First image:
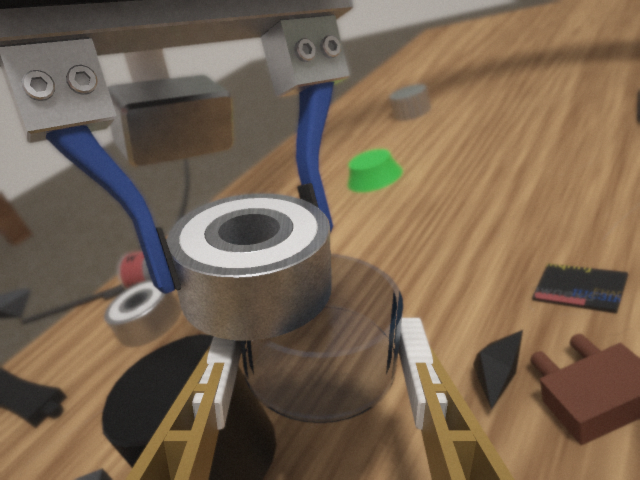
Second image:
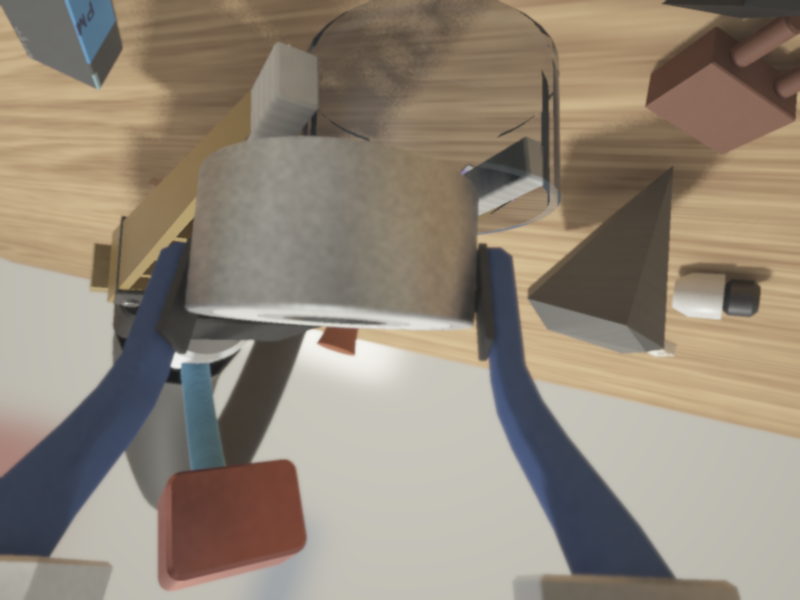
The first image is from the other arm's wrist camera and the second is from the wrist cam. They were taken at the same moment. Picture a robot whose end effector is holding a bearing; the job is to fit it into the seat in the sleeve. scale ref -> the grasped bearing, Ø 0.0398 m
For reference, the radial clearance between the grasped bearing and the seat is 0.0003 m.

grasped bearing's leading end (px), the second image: [343, 198]
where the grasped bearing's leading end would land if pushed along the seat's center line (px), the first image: [257, 293]
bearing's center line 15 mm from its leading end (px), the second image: [337, 297]
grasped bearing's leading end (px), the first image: [256, 288]
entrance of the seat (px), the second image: [427, 209]
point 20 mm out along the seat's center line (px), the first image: [320, 232]
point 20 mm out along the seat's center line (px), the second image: [425, 324]
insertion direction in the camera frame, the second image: [0.02, -1.00, 0.09]
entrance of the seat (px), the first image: [320, 297]
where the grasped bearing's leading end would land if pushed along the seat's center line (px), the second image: [344, 186]
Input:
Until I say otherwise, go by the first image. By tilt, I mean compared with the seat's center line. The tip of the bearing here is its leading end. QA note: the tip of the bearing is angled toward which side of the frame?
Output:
Right
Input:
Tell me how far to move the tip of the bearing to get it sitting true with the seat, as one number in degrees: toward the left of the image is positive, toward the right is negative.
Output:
2°
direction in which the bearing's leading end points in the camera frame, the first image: [0.03, 0.85, 0.52]
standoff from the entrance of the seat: 1.8 mm
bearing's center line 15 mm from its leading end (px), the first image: [250, 240]
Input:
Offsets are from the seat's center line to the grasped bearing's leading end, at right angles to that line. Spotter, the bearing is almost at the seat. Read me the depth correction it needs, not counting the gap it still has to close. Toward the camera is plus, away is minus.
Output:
+3.1 mm
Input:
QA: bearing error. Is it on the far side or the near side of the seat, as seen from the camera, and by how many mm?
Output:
Far side, 3.1 mm
